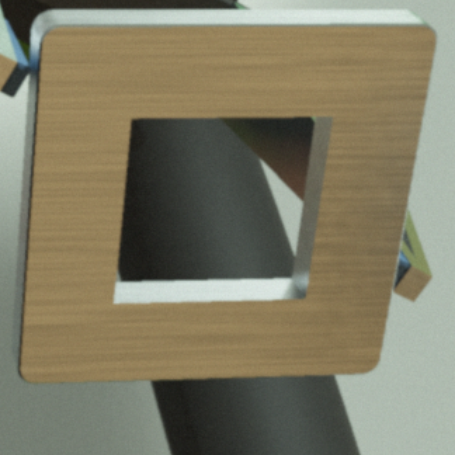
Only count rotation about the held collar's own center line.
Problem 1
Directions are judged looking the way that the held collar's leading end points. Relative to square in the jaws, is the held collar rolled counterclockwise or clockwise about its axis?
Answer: Clockwise
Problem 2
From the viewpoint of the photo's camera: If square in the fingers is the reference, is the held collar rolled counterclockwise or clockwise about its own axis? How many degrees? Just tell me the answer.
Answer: Counterclockwise, 28 deg
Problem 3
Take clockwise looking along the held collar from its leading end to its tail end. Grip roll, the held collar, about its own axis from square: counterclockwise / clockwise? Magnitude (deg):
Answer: Counterclockwise, 28 deg
